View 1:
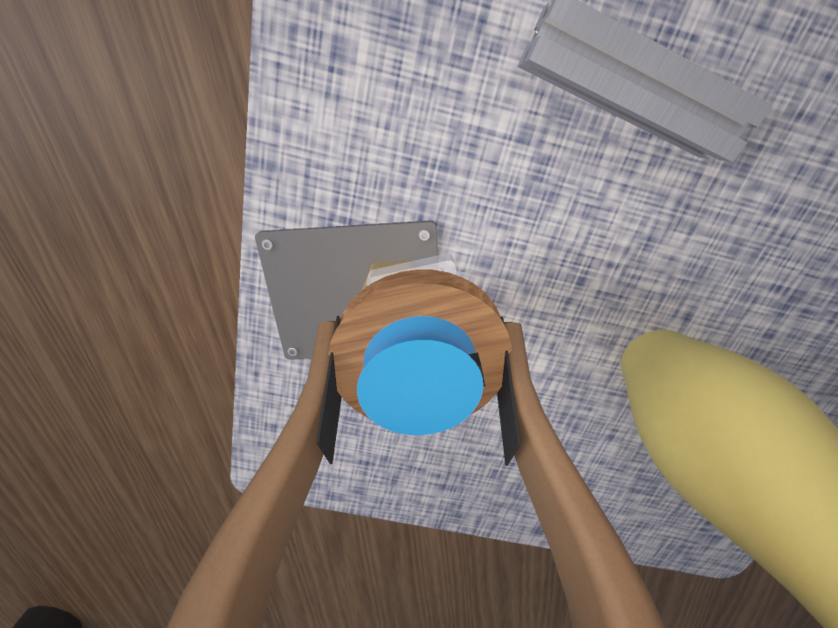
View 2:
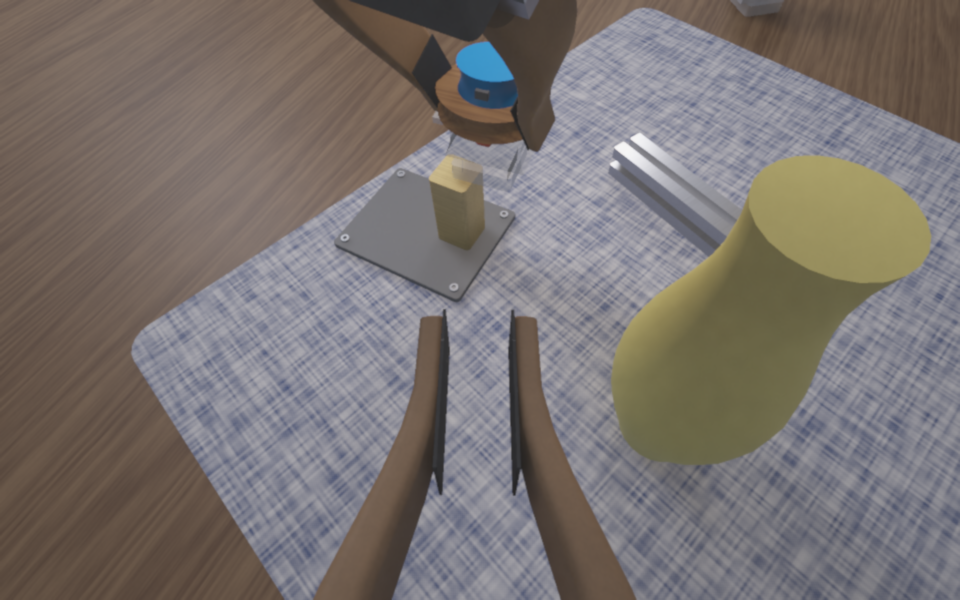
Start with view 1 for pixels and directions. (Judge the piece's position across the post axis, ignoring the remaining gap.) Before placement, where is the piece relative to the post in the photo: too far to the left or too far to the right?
It's too far to the right.

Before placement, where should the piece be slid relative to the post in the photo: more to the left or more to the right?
It should be slid more to the left.

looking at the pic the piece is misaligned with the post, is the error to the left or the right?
to the right

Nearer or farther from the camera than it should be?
nearer

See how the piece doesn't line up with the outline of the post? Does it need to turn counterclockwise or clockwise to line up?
clockwise

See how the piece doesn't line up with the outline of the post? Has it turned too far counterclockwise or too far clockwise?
counterclockwise

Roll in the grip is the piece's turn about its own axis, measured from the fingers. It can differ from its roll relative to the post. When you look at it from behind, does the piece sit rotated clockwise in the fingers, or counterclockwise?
counterclockwise

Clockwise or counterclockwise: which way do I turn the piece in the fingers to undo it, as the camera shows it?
clockwise

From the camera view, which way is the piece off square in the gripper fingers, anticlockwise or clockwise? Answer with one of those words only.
anticlockwise

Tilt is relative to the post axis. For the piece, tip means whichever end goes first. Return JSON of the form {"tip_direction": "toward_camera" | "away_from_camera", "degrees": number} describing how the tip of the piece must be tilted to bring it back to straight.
{"tip_direction": "toward_camera", "degrees": 2}

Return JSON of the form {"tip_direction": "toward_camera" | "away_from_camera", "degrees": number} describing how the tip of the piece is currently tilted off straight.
{"tip_direction": "away_from_camera", "degrees": 2}

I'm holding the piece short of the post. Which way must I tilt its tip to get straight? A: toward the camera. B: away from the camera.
A
